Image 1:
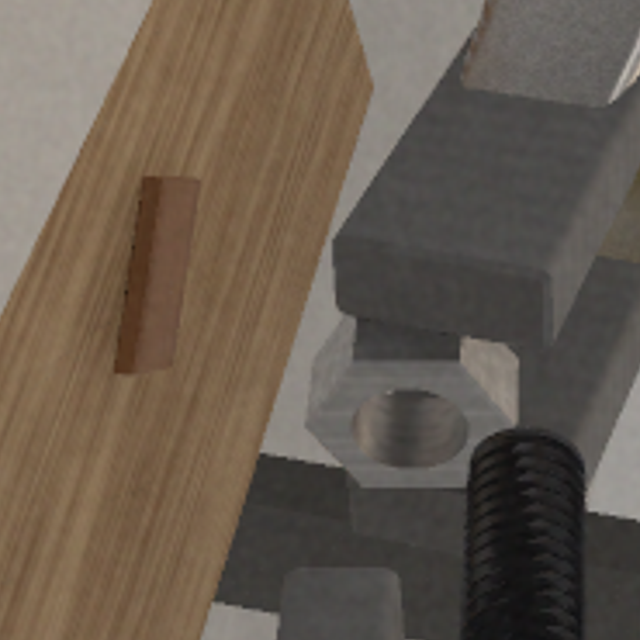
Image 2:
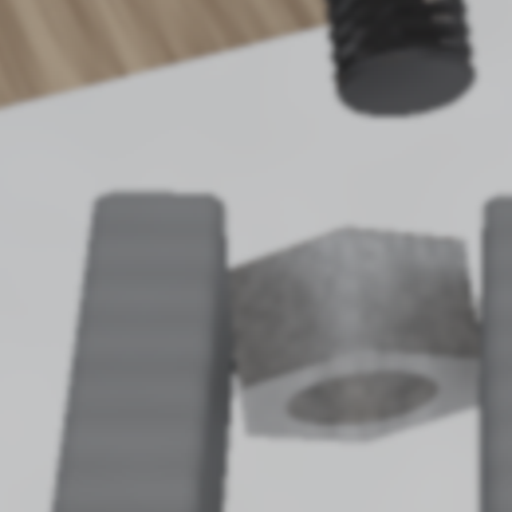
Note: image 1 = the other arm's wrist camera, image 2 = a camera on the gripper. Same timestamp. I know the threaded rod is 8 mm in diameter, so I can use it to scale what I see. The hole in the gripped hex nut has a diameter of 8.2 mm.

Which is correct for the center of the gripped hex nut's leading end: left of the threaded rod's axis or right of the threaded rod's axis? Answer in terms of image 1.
Left

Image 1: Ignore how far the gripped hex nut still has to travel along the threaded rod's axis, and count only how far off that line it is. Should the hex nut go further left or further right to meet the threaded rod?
right

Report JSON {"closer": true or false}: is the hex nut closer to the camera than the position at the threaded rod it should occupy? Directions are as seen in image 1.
{"closer": false}
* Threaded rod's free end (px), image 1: [527, 463]
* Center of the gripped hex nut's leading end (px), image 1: [410, 429]
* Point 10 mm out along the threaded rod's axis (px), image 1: [530, 355]
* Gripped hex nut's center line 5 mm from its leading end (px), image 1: [414, 377]
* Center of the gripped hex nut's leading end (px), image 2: [348, 276]
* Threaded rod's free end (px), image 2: [406, 89]
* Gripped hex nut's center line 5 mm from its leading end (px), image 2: [358, 365]
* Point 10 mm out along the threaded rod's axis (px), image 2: [430, 266]
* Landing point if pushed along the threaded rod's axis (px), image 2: [335, 161]
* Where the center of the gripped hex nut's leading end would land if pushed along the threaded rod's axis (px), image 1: [404, 504]

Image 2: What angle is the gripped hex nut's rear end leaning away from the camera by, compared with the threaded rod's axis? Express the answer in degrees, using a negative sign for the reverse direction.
0
